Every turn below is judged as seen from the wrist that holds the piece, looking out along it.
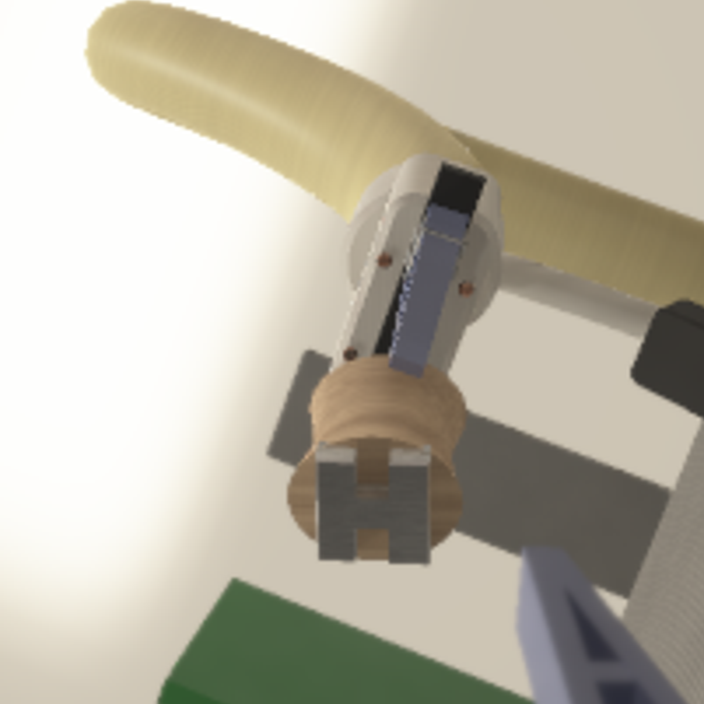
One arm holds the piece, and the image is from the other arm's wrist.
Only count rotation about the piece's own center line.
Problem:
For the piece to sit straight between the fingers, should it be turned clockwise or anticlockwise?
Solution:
anticlockwise
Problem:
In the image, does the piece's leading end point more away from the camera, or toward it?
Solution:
toward
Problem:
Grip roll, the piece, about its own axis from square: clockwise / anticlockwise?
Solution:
clockwise
